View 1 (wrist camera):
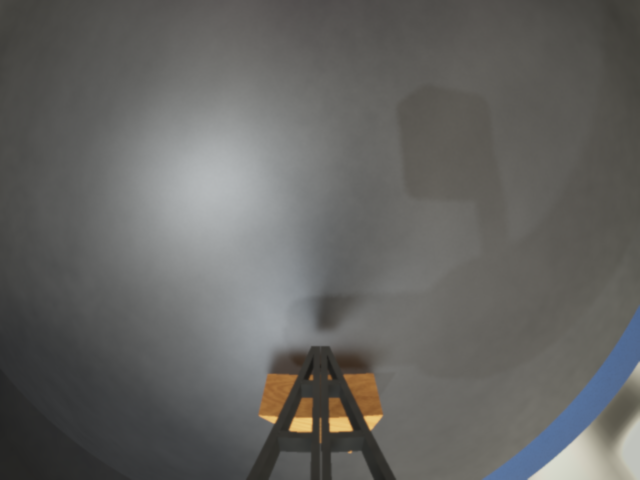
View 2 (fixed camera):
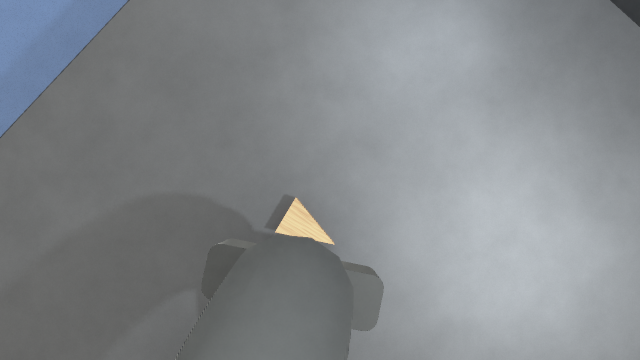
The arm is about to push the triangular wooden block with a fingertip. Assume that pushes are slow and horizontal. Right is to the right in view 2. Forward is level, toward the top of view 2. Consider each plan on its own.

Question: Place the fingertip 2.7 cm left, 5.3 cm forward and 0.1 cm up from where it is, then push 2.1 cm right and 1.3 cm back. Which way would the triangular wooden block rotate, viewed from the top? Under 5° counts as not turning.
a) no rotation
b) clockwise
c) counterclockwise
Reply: a

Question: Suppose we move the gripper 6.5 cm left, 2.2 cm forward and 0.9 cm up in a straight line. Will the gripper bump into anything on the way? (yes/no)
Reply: no

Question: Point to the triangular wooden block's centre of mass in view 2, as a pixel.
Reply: [302, 224]

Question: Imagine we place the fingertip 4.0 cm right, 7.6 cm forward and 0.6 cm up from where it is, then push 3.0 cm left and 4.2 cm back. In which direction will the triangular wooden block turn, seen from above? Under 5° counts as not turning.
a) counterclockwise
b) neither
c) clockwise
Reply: c

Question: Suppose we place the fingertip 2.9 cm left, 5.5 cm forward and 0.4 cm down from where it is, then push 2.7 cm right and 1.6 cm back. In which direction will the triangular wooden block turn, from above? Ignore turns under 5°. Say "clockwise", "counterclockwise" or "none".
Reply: none

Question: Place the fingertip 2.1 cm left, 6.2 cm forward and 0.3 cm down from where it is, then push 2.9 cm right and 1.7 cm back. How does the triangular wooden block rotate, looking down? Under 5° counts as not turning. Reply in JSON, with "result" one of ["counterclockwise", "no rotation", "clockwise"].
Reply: {"result": "clockwise"}

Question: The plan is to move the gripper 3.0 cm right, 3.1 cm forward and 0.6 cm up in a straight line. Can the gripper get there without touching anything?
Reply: No

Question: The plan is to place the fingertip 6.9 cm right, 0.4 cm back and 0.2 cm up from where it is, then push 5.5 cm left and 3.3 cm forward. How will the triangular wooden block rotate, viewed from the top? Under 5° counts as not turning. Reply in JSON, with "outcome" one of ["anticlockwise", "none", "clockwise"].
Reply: {"outcome": "none"}

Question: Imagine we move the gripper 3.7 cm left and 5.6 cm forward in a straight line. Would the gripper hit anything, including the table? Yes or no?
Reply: Yes

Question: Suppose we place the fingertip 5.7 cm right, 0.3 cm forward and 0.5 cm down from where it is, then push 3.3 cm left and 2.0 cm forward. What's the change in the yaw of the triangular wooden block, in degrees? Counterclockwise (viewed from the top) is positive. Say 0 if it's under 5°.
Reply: 0
